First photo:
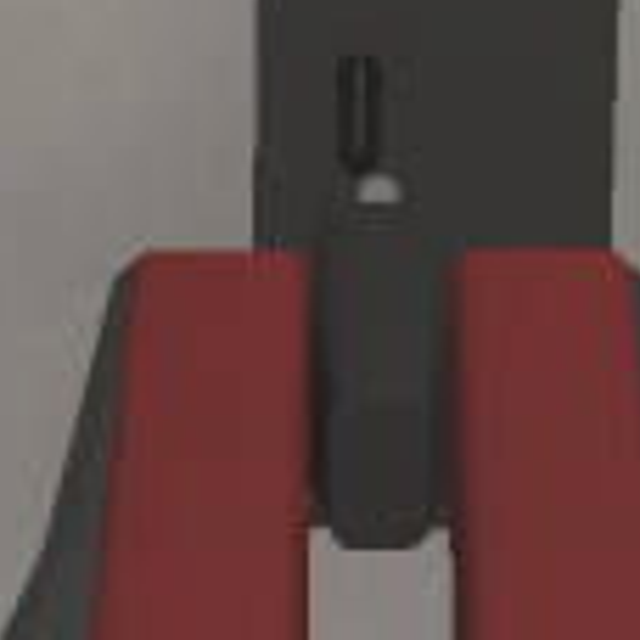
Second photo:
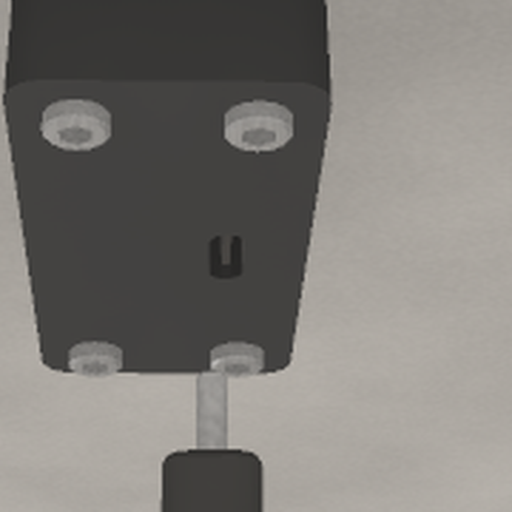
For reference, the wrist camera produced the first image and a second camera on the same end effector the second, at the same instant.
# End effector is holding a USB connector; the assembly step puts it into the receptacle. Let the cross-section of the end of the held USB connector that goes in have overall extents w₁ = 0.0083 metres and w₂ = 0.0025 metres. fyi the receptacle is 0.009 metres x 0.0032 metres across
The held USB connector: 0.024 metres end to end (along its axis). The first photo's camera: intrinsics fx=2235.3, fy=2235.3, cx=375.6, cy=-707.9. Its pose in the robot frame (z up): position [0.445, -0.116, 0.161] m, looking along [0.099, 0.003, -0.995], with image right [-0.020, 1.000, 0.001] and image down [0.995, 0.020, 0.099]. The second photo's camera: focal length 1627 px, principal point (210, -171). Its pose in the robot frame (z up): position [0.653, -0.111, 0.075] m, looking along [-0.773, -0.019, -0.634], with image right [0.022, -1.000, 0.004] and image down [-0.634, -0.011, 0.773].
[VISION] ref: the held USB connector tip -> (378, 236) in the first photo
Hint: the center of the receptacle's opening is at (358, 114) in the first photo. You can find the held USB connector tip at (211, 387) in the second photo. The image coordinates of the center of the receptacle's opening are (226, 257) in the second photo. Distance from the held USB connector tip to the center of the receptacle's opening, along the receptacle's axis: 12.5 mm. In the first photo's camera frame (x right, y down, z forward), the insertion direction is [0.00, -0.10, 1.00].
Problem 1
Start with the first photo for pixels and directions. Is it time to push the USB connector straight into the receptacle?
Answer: No. Move the USB connector 1.4 mm left and 2.1 mm toward the camera. Then slide it straight in.
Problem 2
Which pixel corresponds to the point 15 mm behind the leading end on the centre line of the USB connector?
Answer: (379, 372)
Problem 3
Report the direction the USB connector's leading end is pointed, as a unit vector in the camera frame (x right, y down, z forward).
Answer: [0.00, -0.10, 1.00]
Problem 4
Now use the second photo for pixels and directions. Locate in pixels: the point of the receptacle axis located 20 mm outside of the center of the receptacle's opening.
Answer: (229, 489)
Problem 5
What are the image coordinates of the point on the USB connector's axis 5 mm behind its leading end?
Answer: (212, 449)
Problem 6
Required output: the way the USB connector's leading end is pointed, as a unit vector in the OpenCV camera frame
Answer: [0.00, -0.77, 0.63]
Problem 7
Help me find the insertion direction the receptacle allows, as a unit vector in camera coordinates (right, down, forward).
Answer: [0.00, -0.77, 0.63]
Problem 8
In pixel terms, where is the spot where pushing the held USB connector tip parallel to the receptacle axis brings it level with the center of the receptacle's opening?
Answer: (211, 247)
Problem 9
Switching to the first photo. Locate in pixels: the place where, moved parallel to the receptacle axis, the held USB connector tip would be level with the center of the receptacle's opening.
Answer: (378, 143)
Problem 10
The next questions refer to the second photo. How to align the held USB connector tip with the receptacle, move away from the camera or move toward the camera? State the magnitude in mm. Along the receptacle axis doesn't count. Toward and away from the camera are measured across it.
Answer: away, 2.1 mm
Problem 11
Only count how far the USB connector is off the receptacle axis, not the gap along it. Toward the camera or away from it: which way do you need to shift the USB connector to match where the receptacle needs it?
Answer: Away
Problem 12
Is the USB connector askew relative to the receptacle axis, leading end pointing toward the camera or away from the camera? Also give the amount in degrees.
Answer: 0 degrees
